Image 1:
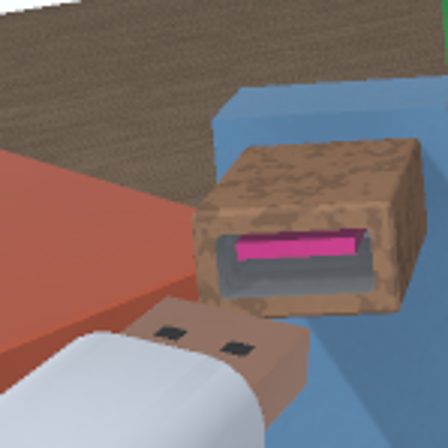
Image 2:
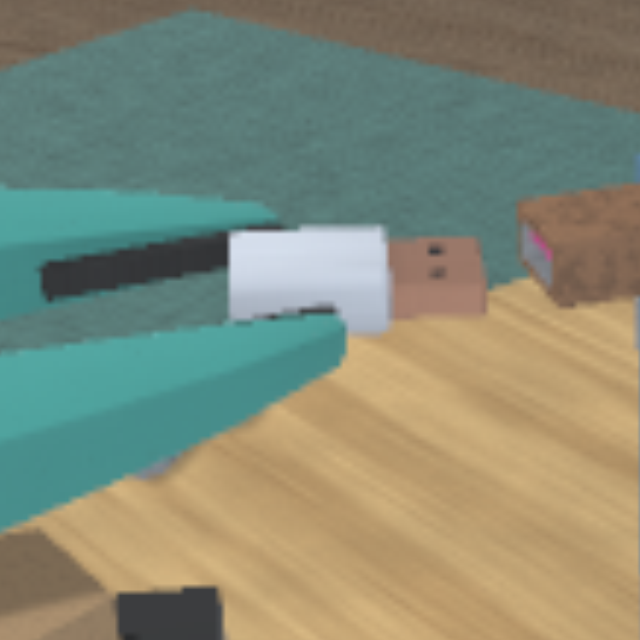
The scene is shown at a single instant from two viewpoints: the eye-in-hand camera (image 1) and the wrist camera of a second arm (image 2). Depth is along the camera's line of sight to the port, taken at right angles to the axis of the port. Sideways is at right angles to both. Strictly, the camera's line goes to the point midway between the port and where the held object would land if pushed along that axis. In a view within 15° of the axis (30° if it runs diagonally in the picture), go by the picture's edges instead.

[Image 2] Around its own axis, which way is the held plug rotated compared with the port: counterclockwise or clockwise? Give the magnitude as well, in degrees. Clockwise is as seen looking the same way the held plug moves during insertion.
Clockwise, 10 degrees
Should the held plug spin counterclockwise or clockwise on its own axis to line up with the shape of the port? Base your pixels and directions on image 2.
Counterclockwise
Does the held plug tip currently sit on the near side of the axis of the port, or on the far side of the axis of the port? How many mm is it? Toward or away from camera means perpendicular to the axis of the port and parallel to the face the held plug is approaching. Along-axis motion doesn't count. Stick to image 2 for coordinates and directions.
Far side, 4.4 mm
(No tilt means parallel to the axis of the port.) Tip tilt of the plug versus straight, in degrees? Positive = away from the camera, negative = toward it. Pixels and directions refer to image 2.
-9°
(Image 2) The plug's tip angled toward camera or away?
toward
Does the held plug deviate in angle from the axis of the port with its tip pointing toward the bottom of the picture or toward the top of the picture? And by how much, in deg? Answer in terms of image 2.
Down, 6 degrees
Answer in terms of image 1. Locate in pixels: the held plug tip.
(235, 340)
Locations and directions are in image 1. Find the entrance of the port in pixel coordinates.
(294, 263)
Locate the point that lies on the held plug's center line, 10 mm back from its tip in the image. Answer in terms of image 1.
(172, 398)
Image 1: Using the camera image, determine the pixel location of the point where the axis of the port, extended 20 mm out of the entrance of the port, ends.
(228, 381)
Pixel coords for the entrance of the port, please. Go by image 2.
(536, 253)
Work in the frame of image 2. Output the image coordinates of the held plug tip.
(482, 275)
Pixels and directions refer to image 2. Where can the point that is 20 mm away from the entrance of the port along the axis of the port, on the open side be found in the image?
(381, 277)
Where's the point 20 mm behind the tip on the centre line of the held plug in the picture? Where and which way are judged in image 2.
(322, 281)
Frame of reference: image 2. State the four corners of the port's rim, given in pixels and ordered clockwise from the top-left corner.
(521, 217), (551, 252), (552, 291), (522, 255)
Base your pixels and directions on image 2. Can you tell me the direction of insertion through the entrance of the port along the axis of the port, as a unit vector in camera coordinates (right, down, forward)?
[0.96, -0.15, 0.25]
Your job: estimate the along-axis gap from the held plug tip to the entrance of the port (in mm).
6.2 mm
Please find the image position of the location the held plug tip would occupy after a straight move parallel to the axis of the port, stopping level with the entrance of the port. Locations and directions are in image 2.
(529, 268)
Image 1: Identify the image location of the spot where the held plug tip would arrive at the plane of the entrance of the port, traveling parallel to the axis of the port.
(255, 306)
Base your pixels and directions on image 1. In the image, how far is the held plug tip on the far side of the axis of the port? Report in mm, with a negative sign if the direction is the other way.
4.6
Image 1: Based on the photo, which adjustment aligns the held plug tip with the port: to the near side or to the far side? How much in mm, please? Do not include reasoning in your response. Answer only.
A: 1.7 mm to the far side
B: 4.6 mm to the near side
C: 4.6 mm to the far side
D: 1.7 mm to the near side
B
